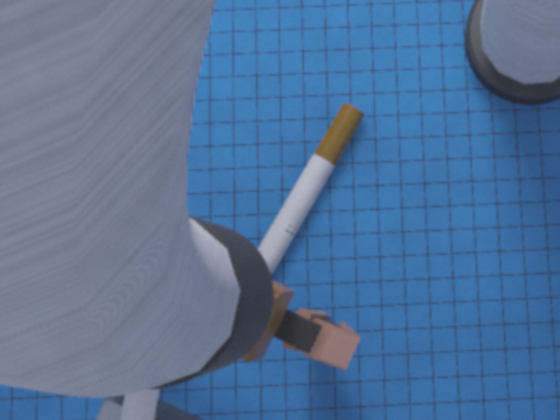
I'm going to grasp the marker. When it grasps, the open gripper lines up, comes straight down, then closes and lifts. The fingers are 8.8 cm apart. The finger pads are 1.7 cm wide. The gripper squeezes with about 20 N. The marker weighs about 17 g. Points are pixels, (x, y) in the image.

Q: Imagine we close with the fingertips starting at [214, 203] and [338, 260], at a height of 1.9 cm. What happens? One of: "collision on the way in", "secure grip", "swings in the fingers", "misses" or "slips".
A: misses
